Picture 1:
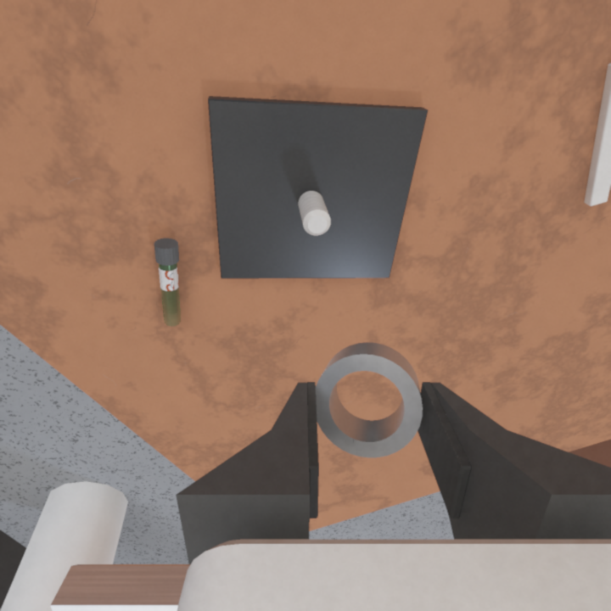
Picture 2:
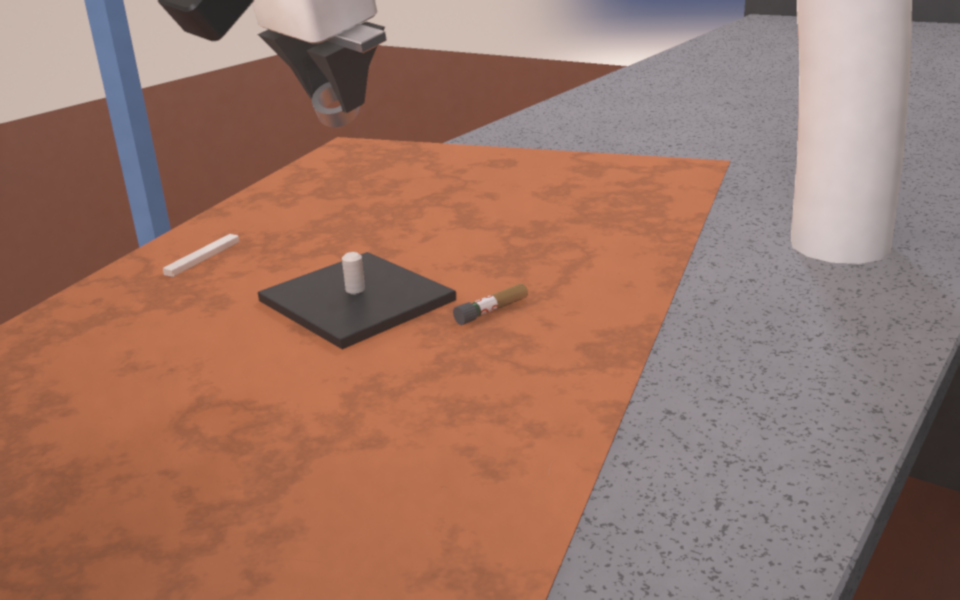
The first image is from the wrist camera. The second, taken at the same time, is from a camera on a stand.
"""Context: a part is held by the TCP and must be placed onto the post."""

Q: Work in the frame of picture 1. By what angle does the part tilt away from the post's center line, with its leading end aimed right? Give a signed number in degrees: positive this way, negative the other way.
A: 10

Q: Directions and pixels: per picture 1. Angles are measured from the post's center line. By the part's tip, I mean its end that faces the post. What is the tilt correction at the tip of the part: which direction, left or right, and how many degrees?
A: Left, 10°

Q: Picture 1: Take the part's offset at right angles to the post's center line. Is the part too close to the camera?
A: No.

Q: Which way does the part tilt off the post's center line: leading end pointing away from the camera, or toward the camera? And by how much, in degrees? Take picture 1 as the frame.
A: 33 degrees away

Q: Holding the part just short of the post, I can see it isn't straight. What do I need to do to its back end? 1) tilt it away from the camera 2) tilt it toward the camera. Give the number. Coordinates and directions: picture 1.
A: 1
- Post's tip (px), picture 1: (317, 224)
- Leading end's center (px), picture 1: (369, 388)
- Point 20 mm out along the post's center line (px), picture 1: (323, 245)
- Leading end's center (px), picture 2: (338, 111)
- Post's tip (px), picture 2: (351, 254)
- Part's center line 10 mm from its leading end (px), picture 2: (334, 100)
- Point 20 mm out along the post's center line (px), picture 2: (348, 226)
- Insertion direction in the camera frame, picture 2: [0.05, 0.90, 0.42]
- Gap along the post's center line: 95 mm
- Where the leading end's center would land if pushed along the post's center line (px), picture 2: (354, 252)
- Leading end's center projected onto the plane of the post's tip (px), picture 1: (320, 232)

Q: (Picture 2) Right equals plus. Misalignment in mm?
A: 2 mm

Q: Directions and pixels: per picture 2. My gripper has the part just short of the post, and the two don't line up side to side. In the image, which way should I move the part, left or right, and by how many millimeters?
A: Left, 2 mm

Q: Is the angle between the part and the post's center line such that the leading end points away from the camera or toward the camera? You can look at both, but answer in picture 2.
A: Away

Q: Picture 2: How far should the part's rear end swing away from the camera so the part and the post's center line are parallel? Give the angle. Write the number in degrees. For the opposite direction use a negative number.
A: 33

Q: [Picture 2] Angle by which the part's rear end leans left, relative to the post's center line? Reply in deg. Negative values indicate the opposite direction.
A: 11
